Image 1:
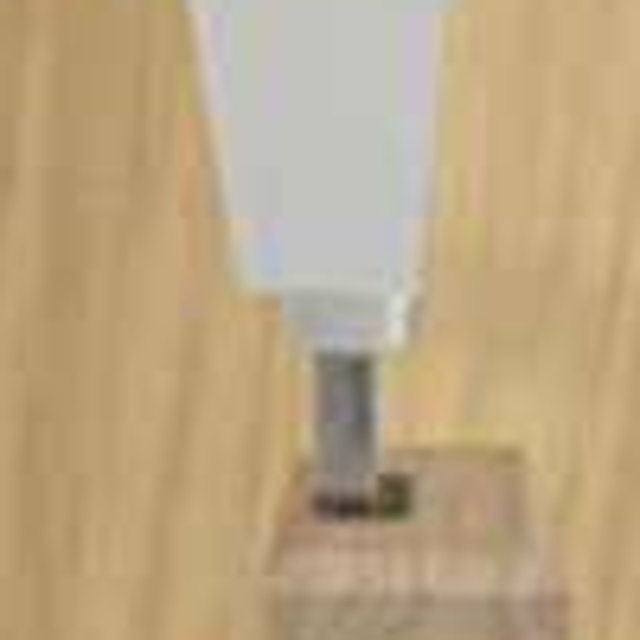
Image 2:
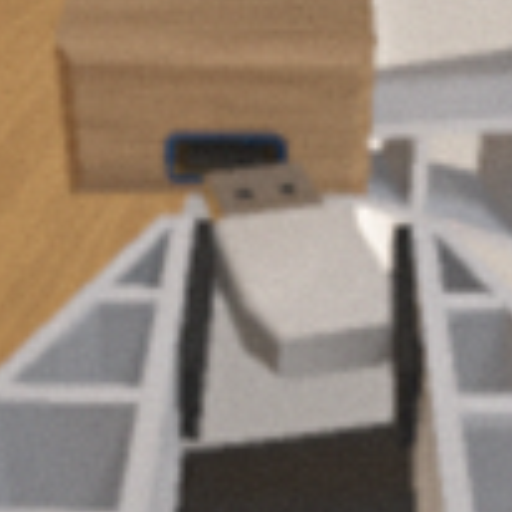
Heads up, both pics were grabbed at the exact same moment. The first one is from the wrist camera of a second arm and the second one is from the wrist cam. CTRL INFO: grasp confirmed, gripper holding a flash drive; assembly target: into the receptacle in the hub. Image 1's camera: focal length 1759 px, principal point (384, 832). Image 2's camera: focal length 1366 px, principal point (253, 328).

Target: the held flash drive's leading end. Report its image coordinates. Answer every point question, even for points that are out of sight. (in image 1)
(350, 455)

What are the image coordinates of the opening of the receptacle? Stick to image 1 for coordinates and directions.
(364, 495)

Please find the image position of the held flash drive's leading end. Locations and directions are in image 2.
(252, 183)

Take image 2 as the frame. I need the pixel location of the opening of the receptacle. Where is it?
(226, 158)

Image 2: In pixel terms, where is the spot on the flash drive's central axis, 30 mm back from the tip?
(326, 332)

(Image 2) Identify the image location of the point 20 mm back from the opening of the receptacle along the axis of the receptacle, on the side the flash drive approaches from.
(218, 253)

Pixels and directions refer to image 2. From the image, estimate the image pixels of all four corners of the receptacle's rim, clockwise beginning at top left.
(173, 139), (278, 140), (278, 177), (174, 176)

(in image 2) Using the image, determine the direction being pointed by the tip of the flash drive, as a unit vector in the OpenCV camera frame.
[-0.25, -0.60, 0.76]

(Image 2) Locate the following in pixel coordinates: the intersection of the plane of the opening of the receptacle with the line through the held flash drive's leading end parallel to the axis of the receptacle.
(253, 166)

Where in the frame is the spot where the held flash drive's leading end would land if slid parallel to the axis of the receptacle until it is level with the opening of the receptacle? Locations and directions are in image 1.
(350, 506)

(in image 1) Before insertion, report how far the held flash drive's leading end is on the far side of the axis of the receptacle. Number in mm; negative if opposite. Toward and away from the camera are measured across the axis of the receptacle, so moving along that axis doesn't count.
-3.3

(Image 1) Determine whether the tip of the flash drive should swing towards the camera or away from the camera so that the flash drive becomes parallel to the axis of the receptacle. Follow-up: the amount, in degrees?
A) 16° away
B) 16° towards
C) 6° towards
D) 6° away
B

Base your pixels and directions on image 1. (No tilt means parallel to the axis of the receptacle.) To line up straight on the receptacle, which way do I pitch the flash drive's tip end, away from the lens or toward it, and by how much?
Toward the lens, 16°

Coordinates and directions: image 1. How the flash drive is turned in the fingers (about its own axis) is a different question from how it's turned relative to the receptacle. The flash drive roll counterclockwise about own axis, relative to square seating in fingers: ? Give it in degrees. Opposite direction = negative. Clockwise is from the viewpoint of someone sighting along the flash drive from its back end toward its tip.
-1

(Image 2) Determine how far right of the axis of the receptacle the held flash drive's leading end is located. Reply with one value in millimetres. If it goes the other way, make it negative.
3.4

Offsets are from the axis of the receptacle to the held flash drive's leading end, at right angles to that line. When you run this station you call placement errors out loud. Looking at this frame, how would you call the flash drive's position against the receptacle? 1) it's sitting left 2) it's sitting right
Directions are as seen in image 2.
2
